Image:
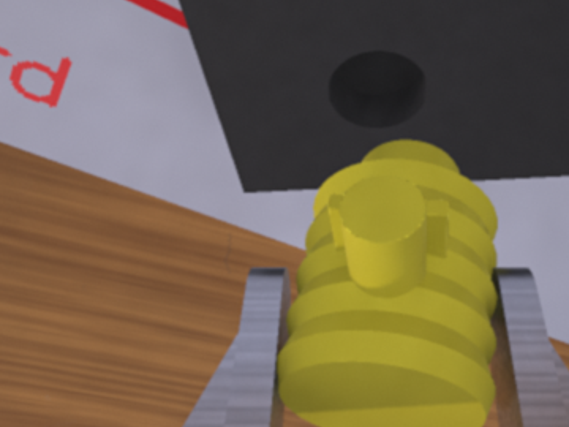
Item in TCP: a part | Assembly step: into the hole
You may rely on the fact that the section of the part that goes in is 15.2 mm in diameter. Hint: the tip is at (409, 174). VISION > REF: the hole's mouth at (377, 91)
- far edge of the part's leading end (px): (410, 204)
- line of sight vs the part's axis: 48.4°
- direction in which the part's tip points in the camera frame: [0.14, -0.78, 0.61]
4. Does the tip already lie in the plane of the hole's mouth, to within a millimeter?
no
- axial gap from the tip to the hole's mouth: 21.0 mm
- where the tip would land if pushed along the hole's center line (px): (403, 82)
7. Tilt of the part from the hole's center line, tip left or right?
right
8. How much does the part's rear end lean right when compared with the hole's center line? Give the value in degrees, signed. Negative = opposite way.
-8.1
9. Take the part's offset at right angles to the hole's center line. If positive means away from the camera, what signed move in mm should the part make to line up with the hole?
+1.7 mm
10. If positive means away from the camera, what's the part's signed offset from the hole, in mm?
-1.7 mm
